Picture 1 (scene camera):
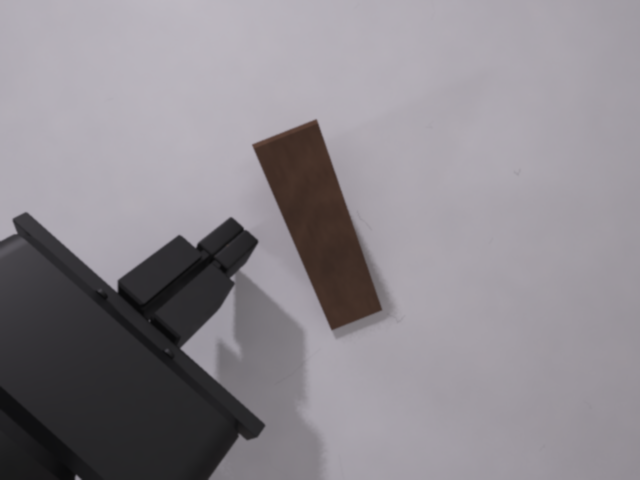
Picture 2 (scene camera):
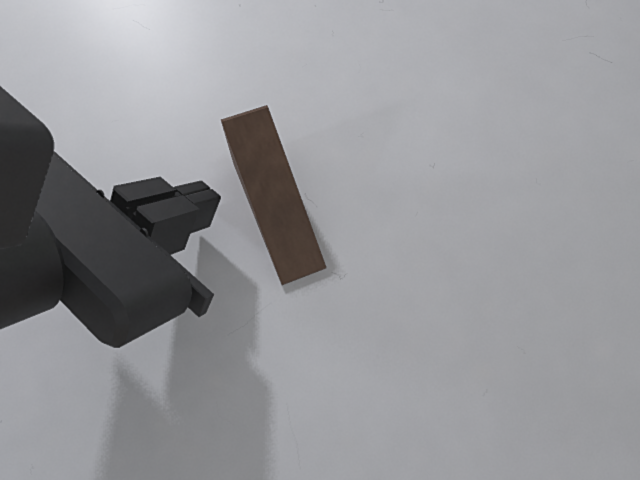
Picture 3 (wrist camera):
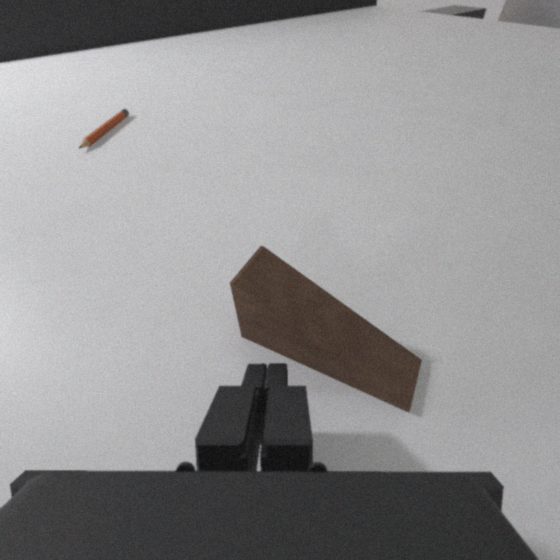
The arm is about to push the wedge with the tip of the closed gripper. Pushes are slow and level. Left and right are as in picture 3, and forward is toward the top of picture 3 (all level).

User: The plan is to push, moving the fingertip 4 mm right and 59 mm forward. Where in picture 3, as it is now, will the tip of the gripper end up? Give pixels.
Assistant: (277, 292)

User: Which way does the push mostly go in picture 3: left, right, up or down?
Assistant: up

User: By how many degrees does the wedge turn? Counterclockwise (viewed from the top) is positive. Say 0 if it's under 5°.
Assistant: -36
